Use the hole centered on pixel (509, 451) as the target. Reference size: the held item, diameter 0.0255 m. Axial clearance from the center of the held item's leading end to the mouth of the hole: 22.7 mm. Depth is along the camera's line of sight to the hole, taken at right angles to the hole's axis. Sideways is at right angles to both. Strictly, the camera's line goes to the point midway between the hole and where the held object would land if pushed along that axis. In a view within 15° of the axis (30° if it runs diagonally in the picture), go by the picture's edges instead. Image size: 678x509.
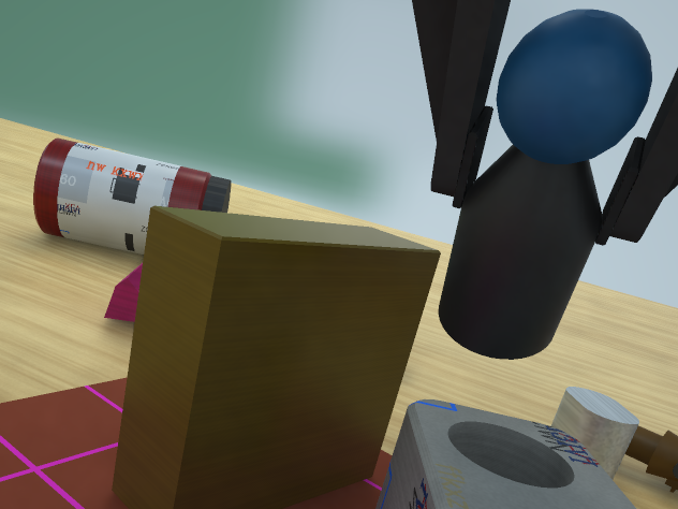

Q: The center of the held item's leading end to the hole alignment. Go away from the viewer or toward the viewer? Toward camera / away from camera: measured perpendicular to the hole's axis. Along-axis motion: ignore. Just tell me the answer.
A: Toward
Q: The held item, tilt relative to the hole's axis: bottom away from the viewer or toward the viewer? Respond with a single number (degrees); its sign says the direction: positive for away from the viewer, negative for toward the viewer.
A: 30
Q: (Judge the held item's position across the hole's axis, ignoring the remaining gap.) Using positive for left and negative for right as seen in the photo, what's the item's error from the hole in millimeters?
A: +12.2 mm
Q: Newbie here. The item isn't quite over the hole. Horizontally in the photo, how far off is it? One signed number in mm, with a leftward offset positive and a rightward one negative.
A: +12.2 mm
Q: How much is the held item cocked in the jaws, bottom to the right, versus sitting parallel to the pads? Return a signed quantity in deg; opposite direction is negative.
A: 0
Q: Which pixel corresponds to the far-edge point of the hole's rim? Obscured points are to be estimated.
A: [514, 430]
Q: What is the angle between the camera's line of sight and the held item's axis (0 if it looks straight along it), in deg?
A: 48°
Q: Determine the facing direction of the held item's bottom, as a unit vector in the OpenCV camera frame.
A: [0.01, 0.67, 0.74]
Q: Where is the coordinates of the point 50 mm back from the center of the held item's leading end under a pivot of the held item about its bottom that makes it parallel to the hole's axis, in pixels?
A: [579, 79]
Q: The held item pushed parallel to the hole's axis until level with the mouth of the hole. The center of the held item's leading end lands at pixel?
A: [463, 409]
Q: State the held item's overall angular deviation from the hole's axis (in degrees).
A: 30°
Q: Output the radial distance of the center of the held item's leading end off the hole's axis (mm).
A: 19.4 mm
